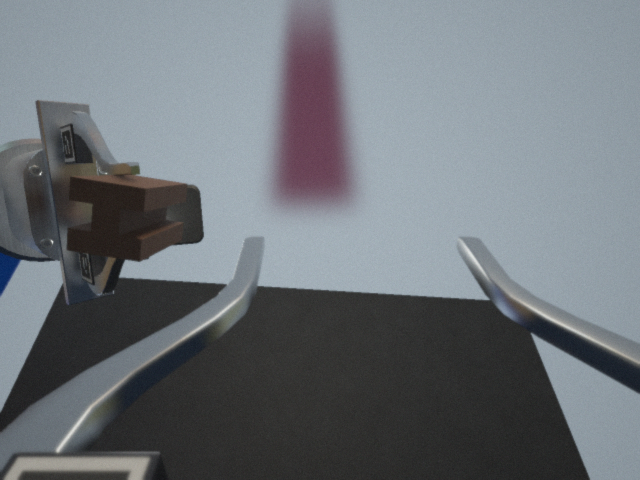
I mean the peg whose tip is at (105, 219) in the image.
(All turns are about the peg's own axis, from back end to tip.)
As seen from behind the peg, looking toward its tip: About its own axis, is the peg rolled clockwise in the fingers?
No
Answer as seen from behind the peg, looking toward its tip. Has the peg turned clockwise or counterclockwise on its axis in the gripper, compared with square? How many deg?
11 degrees counterclockwise
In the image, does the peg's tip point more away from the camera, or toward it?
Toward
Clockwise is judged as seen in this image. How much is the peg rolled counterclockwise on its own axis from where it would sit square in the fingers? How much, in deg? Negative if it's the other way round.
-11
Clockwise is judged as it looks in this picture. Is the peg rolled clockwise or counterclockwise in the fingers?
Clockwise
